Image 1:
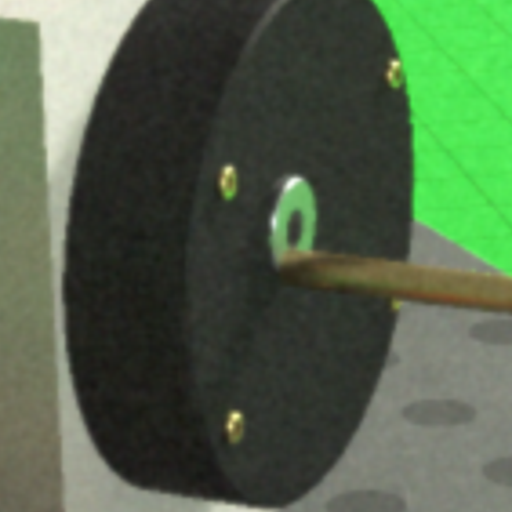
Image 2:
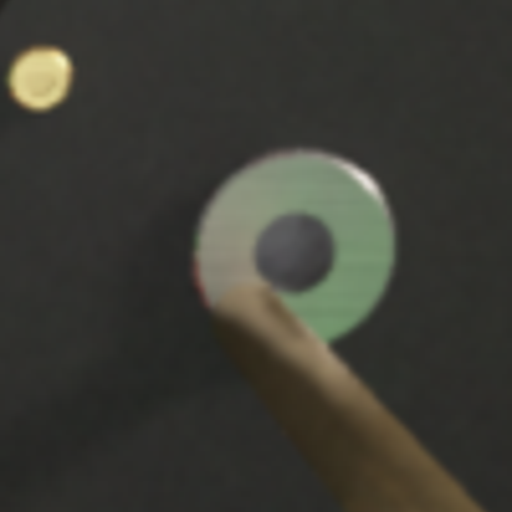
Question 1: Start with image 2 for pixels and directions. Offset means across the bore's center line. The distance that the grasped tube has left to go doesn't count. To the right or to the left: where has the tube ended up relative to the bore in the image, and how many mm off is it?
To the left, 4 mm
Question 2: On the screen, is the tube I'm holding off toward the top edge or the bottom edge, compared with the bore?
bottom
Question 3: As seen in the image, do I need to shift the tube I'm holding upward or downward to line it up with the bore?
upward
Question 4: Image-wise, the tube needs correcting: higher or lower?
Higher
